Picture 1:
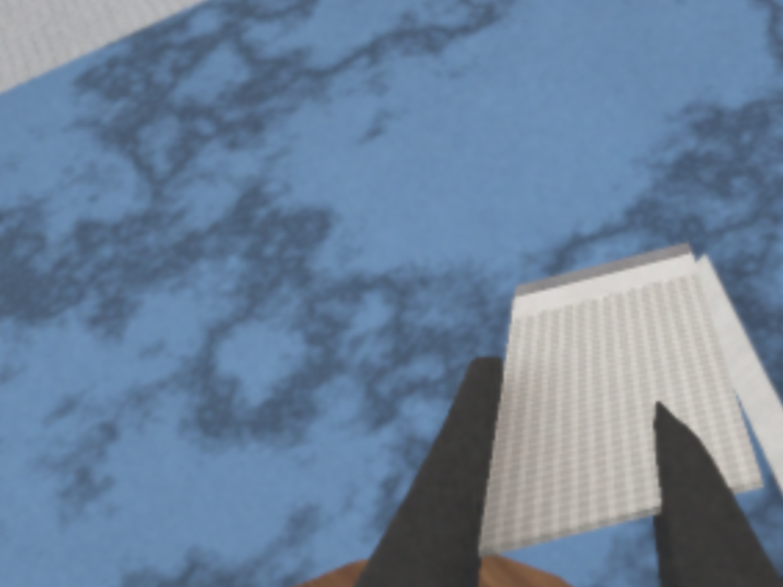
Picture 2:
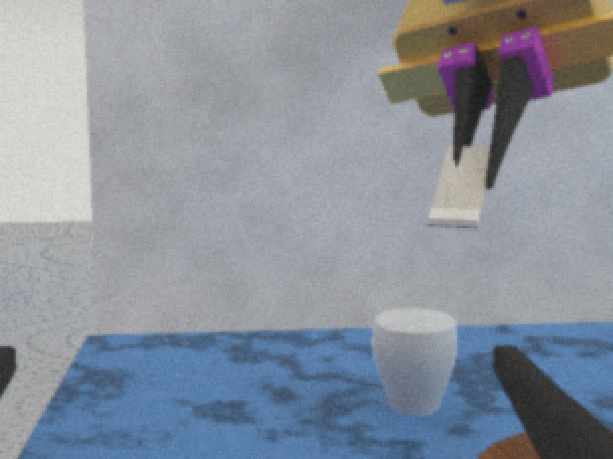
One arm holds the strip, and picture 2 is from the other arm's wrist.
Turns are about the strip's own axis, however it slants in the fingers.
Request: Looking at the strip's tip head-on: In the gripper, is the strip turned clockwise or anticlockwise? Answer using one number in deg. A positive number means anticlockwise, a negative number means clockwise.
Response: -15

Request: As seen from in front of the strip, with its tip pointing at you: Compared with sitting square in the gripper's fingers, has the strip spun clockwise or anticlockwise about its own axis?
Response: Clockwise

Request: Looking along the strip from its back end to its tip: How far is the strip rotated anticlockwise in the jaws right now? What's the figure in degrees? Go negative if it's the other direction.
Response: 15

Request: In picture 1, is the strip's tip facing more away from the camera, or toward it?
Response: Away
